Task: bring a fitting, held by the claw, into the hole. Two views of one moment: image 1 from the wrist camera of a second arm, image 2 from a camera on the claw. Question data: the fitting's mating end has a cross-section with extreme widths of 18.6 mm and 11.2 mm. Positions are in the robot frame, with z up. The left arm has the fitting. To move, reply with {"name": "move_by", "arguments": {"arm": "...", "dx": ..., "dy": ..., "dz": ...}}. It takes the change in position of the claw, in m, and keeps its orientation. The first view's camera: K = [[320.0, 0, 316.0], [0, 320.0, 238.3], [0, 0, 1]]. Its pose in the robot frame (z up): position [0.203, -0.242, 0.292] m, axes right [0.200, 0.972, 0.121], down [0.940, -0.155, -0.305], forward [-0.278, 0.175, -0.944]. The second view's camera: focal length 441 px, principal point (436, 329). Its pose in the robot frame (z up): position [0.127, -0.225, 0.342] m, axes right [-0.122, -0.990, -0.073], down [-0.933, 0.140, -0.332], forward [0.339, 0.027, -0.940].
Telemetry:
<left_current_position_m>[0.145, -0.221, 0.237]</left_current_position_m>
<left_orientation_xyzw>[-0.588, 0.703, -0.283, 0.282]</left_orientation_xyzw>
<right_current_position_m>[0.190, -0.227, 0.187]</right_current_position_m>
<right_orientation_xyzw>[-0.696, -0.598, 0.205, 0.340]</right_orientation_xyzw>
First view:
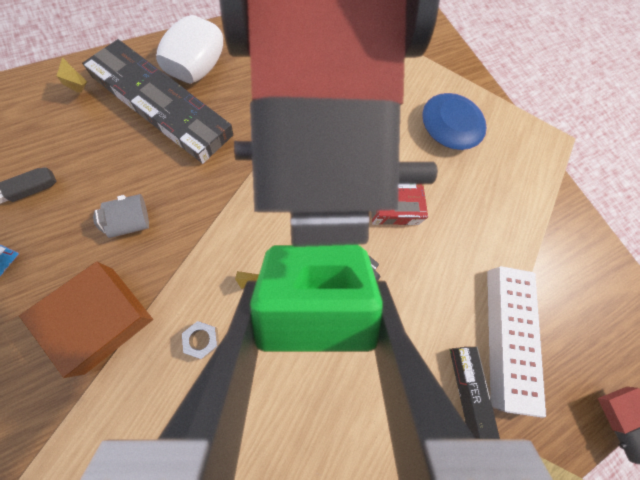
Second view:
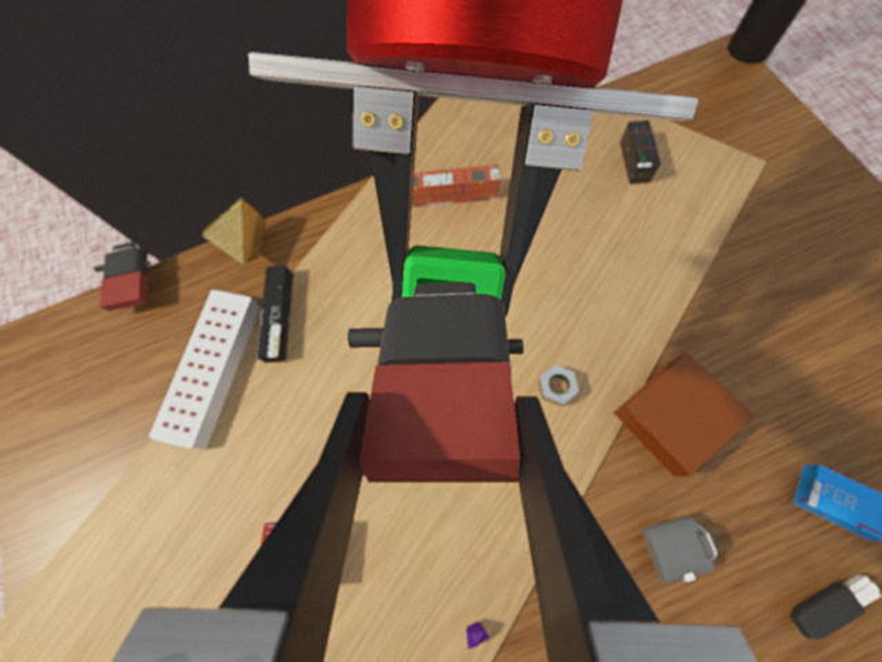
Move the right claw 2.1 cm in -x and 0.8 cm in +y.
{"name": "move_by", "arguments": {"arm": "right", "dx": -0.021, "dy": 0.008, "dz": 0.000}}
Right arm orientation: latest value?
[-0.696, -0.598, 0.205, 0.340]
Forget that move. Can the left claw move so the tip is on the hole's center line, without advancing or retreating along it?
{"name": "move_by", "arguments": {"arm": "left", "dx": -0.004, "dy": 0.002, "dz": -0.004}}
